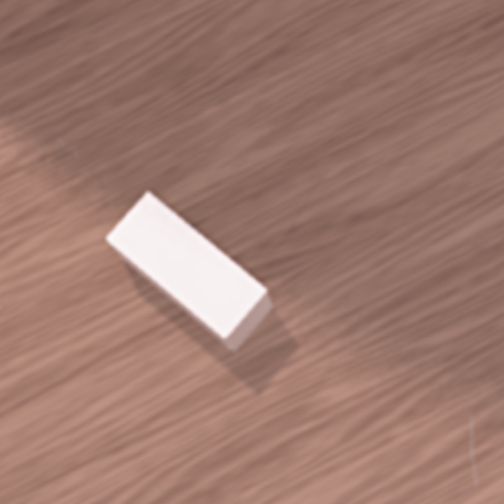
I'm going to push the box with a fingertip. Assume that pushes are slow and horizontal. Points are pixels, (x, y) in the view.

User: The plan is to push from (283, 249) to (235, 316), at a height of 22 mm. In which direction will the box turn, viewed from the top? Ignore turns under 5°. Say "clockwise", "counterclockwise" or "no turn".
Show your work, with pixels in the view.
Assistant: In the view, it goes mostly down.
The center of mass is at (191, 273).
The push's line passes right of the center of mass.
Pushing down, right of the center of mass, turns it clockwise.
Answer: clockwise
